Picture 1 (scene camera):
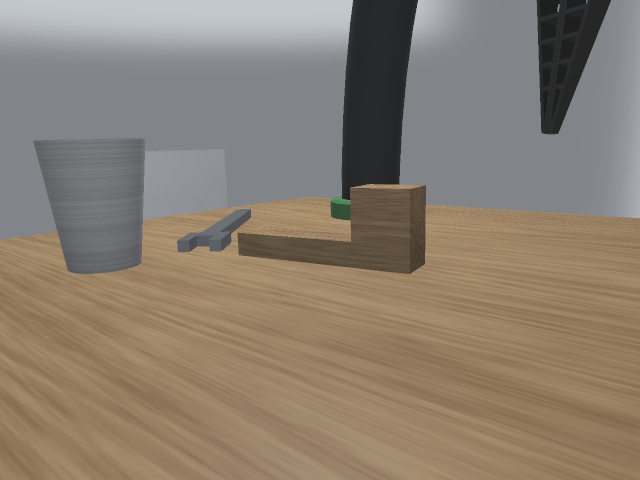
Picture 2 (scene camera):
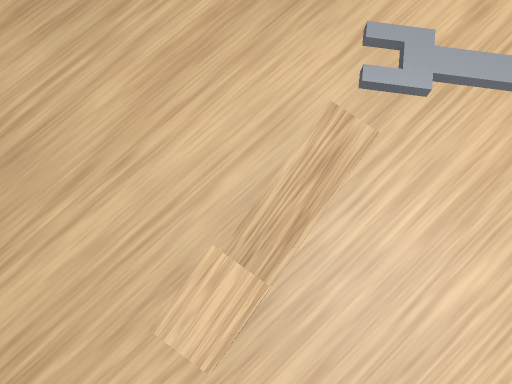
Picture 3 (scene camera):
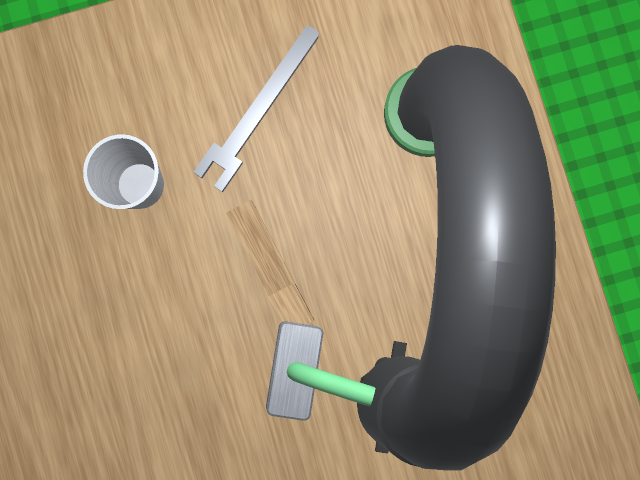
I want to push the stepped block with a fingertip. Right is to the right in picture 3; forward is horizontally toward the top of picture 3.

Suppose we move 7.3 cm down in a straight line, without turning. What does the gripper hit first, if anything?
Nothing
